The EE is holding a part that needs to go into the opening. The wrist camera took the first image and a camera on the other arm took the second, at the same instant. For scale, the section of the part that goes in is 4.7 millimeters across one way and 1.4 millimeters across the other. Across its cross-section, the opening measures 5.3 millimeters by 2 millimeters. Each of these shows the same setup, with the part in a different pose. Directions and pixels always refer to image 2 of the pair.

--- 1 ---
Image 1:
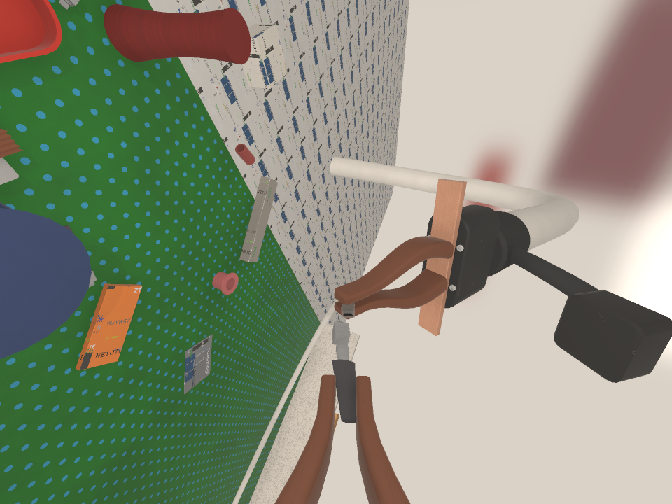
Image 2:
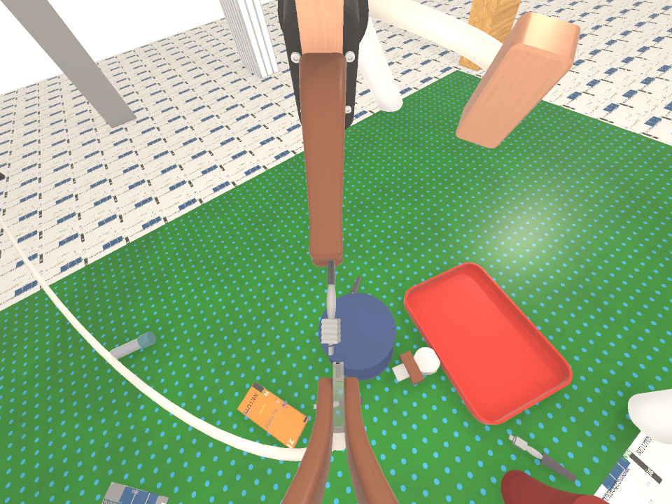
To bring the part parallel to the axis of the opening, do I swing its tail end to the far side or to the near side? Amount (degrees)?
Far side, 5 deg
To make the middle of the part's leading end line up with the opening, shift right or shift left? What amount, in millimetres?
Right, 3.0 mm
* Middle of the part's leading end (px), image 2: [331, 354]

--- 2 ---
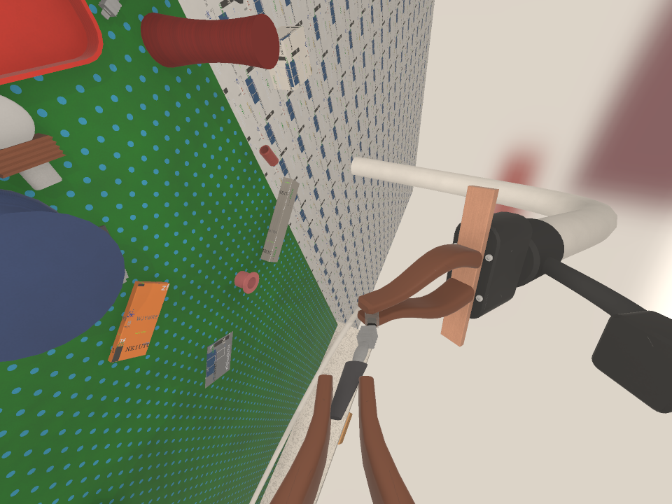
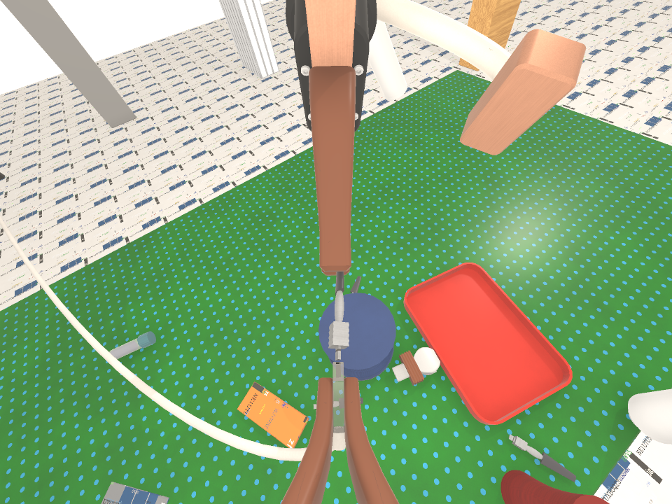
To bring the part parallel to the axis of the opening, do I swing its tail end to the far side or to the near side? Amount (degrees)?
Near side, 14 deg
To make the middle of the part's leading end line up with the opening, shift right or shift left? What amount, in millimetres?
0.0 mm
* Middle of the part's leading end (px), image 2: [338, 359]

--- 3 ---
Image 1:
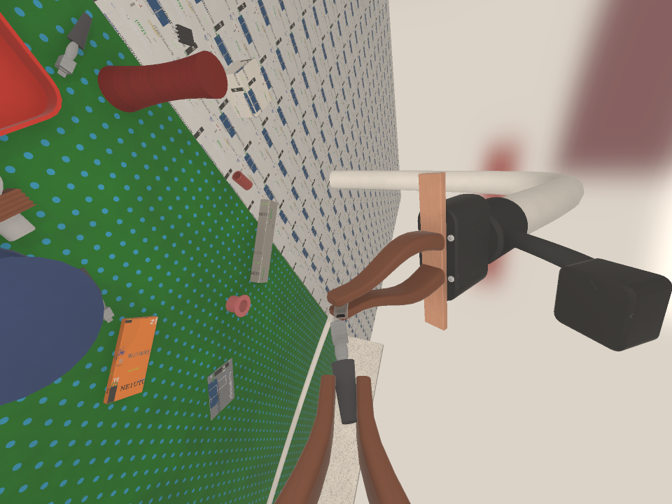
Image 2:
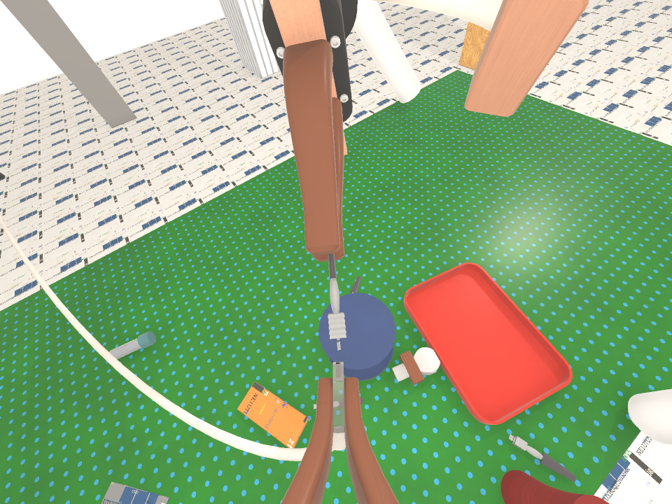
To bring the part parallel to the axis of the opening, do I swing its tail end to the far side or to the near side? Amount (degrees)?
Far side, 7 deg
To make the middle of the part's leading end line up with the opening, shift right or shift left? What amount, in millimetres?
Left, 0.4 mm
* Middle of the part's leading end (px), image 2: [339, 349]

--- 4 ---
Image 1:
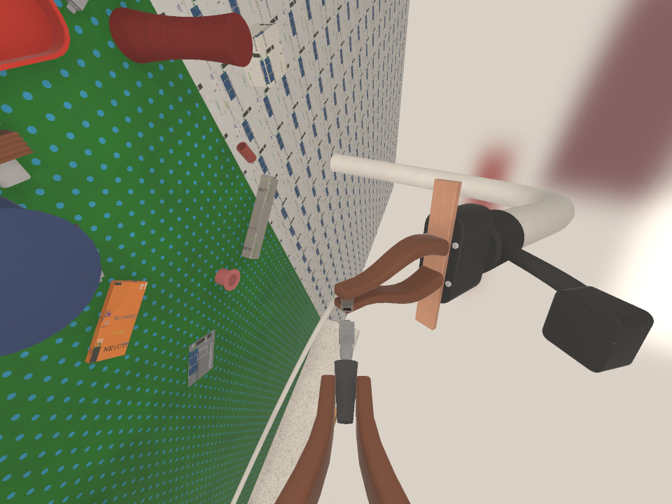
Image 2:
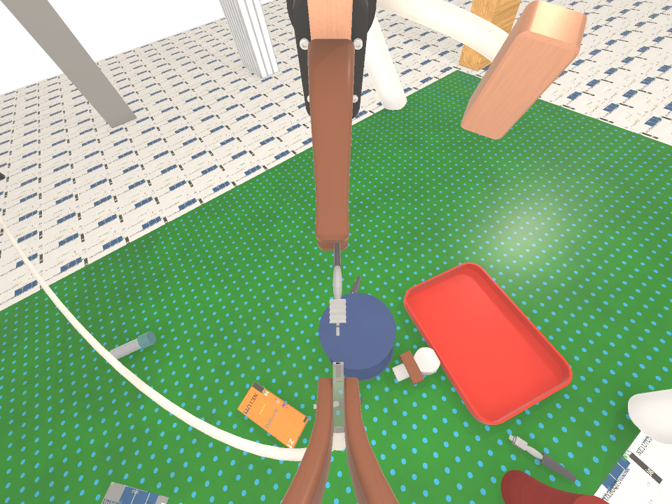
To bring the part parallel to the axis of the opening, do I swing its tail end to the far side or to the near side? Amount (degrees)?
0 deg
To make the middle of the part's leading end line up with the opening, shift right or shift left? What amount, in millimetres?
0.0 mm
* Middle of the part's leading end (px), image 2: [337, 335]

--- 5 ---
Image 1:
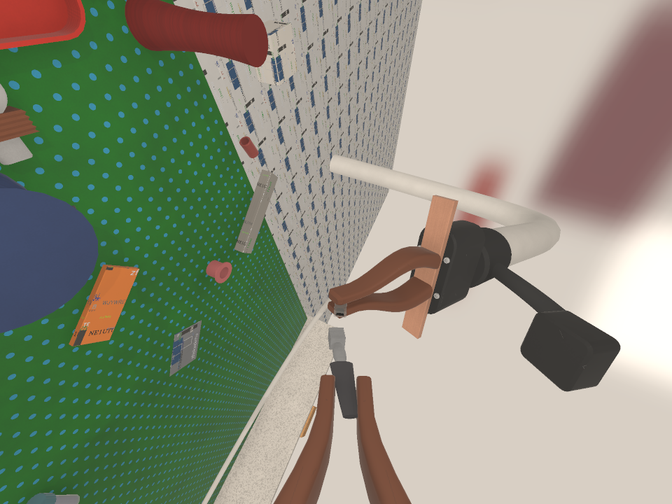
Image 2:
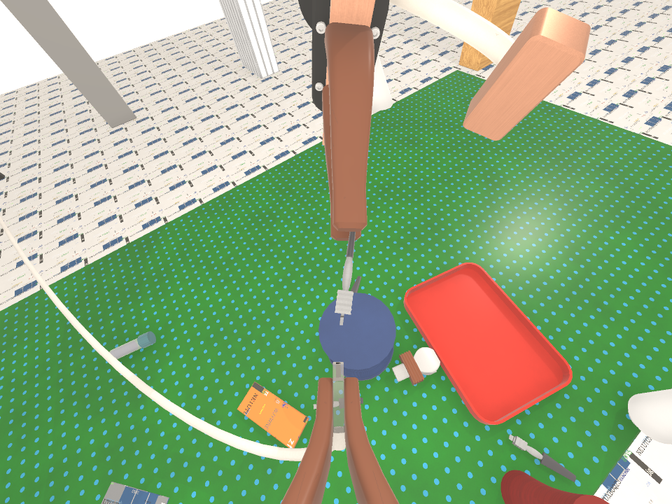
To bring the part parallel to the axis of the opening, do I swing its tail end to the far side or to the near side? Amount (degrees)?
Far side, 8 deg
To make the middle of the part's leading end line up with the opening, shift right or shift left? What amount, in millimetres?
Left, 1.5 mm
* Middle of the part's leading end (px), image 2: [341, 324]
